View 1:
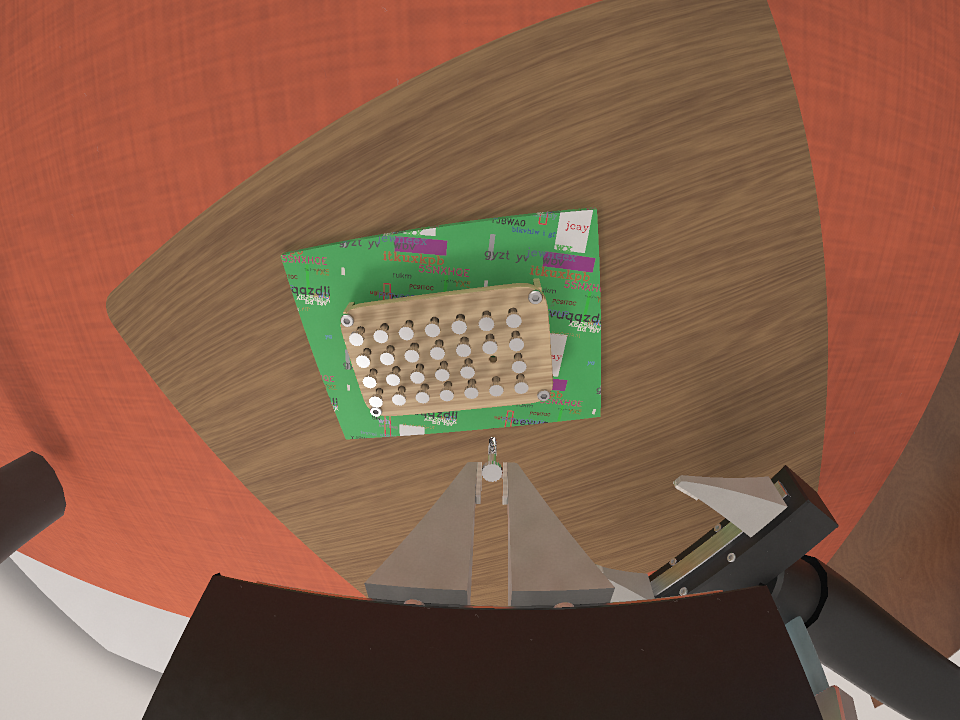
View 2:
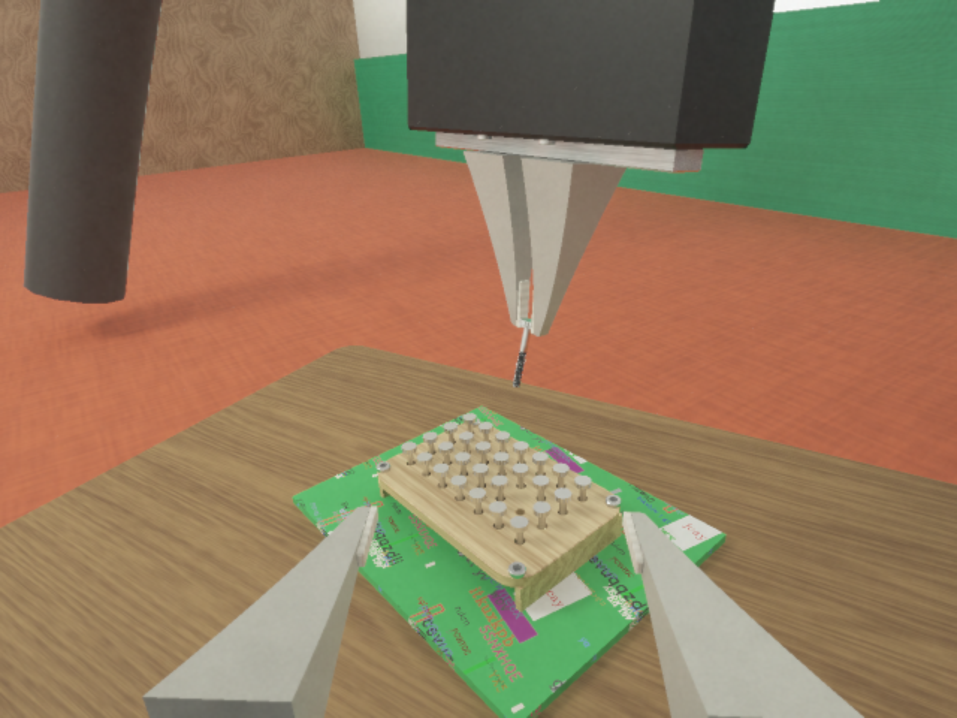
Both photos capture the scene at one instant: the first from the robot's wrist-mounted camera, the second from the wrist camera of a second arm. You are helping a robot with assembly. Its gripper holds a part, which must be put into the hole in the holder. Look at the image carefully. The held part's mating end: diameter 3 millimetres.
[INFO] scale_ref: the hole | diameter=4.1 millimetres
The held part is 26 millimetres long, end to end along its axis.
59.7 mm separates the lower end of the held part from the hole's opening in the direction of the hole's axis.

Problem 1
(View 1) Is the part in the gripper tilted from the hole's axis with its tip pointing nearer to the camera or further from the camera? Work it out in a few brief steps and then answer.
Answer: If it were straight, the part would be seen about 42° from end-on
It's seen about 26° from end-on
Its back end leans 42 - 26 = 16° nearer to the camera, so its tip points further from the camera
So: further

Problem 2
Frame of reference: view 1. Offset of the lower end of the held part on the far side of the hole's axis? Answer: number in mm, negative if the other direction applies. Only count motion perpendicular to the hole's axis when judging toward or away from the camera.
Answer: 0.0

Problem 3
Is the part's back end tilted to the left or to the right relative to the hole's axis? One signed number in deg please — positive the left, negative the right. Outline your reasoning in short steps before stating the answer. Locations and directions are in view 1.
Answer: Tip at (492, 440)
20 mm back along its center line: (492, 464)
If it were straight, that would be at (492, 476)
The difference has a component of 0.4 px to the left
At about 2.81 px/mm, that's 0.4 / 2.81 = 0.1 mm
Its back end leans asin(0.1 / 20) = 0° that way
So: 0
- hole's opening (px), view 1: (493, 359)
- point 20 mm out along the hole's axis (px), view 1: (493, 382)
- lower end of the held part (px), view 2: (516, 386)
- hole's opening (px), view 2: (520, 511)
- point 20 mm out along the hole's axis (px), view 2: (519, 472)
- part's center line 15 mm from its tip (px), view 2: (523, 348)
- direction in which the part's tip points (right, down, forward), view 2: [-0.17, 0.95, 0.27]
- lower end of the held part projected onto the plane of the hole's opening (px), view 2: (520, 511)
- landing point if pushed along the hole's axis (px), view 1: (492, 359)
